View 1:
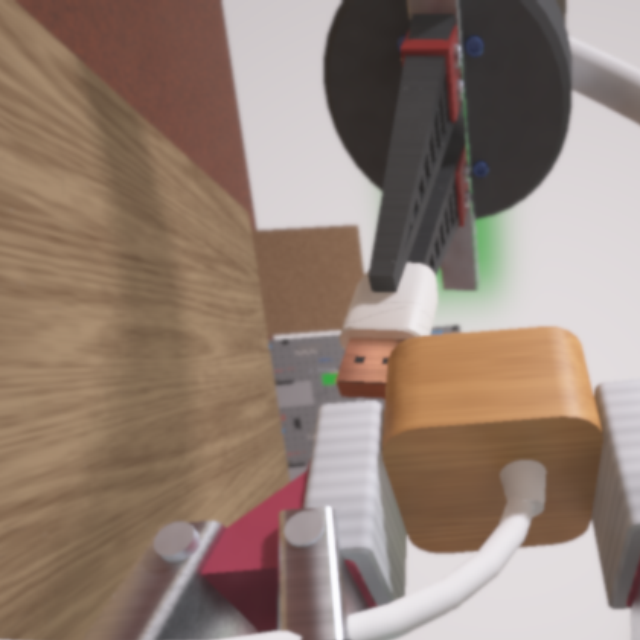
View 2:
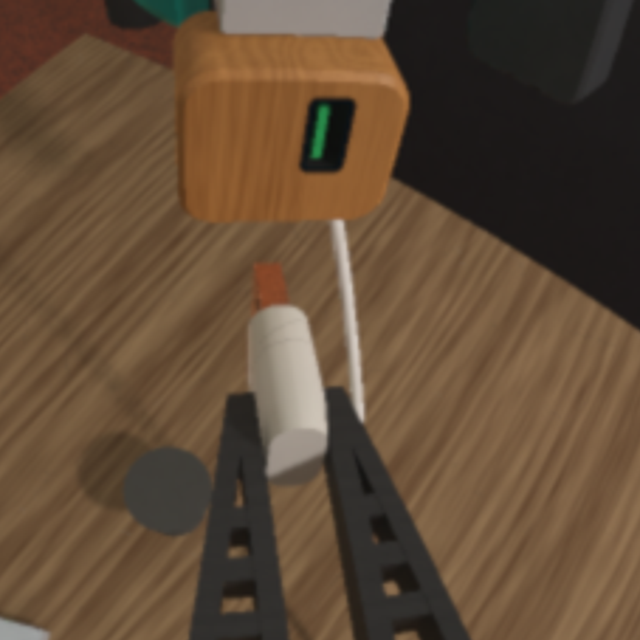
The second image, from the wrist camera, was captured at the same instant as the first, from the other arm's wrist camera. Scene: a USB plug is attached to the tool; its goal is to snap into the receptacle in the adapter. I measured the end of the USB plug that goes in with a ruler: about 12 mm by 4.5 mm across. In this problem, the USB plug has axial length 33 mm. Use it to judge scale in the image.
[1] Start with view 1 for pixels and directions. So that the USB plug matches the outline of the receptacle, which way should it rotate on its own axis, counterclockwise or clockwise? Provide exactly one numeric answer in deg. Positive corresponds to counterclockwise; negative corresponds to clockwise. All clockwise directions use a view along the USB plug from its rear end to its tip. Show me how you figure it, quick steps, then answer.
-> Across its tip, its midline runs from [337, 389] to [401, 392]
Matched to the receptacle, that would run from [337, 390] to [401, 392]
So it's rolled about 1° counterclockwise
Answer: -1
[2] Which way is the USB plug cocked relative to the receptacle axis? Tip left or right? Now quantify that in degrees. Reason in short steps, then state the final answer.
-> Tip at [369, 391]
30 mm back along its center line: [399, 288]
If it were straight, that would be at [378, 289]
The difference has a component of 21.2 px right
At about 4.74 px/mm, that's 21.2 / 4.74 = 4.5 mm
Its rear end leans asin(4.5 / 30) = 9° that way, so its tip points left
Answer: 9 degrees left
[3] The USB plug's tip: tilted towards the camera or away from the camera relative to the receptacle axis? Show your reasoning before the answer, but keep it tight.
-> Tip at [369, 391]
30 mm back along its center line: [399, 288]
If it were straight, that would be at [378, 289]
The difference has a component of 3.1 px towards the camera
At about 3.91 px/mm, that's 3.1 / 3.91 = 0.8 mm
Its rear end leans asin(0.8 / 30) = 2° that way, so its tip points away from the camera
Answer: away
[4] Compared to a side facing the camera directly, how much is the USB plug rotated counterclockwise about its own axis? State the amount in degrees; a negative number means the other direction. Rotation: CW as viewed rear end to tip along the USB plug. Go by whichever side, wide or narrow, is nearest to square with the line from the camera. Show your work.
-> Across its tip, its midline runs from [337, 389] to [401, 392]
Square to the camera, that would run from [336, 381] to [401, 400]
So it's rolled about 22° clockwise
Answer: -22
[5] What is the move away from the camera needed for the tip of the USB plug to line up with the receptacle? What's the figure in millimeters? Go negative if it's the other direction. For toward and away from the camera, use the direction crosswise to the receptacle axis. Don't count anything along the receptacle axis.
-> -11.2
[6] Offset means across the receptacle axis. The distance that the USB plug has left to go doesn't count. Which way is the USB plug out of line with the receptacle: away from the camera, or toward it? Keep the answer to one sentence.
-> It is out of line away from the camera.
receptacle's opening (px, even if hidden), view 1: [512, 381]
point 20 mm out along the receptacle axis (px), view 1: [502, 304]
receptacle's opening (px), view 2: [327, 136]
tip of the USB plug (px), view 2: [265, 289]
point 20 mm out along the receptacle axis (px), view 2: [354, 234]
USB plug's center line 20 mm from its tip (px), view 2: [282, 382]
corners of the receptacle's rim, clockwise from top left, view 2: [315, 102], [349, 103], [336, 167], [305, 167]
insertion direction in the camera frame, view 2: [-0.05, -0.84, 0.55]
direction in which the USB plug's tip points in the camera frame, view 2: [-0.06, -0.74, 0.67]
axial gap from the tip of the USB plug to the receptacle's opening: 8.5 mm
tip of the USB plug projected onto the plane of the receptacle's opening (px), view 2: [259, 251]
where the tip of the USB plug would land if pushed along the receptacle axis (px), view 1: [366, 426]
